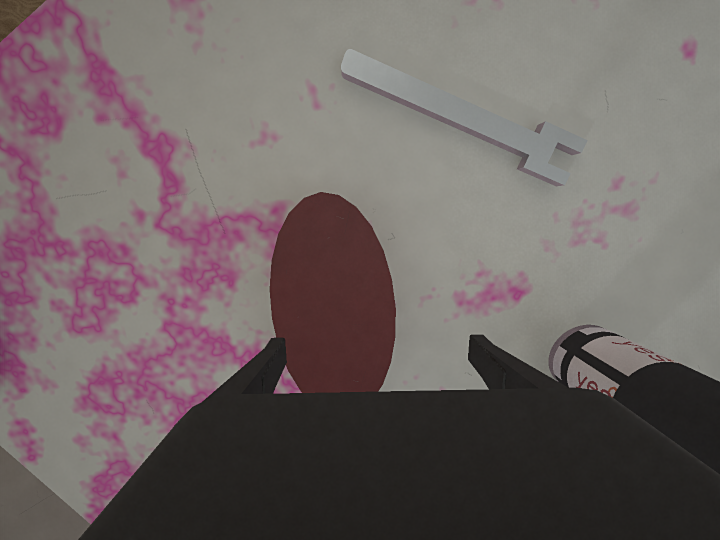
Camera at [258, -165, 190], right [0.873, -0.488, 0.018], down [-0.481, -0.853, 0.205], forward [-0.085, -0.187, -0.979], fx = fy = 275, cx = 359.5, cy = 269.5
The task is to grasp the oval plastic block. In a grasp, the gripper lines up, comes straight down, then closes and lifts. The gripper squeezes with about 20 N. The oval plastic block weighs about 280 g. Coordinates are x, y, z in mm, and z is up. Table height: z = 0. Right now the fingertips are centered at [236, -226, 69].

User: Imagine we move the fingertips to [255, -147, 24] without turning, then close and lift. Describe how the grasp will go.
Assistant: It slips out as the fingers close.
